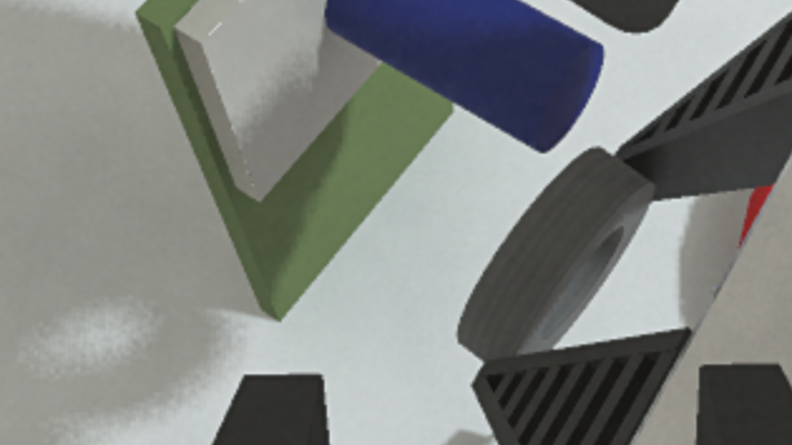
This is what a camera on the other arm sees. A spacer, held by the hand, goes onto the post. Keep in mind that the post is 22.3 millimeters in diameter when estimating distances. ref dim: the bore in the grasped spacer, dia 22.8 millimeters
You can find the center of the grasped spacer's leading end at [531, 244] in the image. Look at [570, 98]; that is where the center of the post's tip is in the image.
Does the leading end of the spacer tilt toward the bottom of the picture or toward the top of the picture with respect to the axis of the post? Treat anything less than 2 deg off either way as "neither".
up
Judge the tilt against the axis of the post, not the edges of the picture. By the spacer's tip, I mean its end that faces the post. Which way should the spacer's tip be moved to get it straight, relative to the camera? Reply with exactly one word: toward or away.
away
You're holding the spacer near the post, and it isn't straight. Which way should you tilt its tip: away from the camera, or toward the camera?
away
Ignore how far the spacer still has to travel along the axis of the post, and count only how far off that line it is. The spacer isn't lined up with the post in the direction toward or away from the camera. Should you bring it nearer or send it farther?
Farther
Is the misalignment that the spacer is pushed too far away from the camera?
No
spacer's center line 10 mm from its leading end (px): [579, 280]
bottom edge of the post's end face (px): [539, 152]
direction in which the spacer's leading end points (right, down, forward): [-0.79, -0.55, 0.27]
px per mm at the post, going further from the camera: 1.6
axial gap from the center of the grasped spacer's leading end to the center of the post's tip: 10 mm
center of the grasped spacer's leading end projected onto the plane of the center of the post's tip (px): [479, 213]
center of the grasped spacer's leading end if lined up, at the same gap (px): [620, 127]
